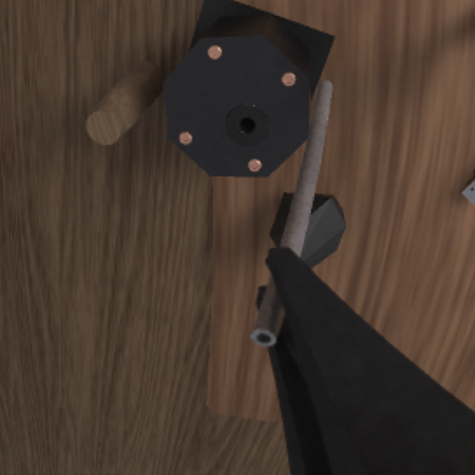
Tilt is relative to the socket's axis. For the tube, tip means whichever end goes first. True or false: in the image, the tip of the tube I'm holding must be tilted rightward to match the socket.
False
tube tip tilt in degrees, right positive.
4
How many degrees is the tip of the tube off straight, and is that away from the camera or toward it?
10°, toward the camera
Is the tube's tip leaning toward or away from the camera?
It's leaning toward the camera.
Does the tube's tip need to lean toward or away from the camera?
It needs to lean away from the camera.
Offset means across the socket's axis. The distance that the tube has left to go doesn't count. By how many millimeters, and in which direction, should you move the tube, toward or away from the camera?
22.5 mm away from the camera
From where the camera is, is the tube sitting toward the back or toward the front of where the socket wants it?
front
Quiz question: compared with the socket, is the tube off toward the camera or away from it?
Toward it
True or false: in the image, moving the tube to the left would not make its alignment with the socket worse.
True
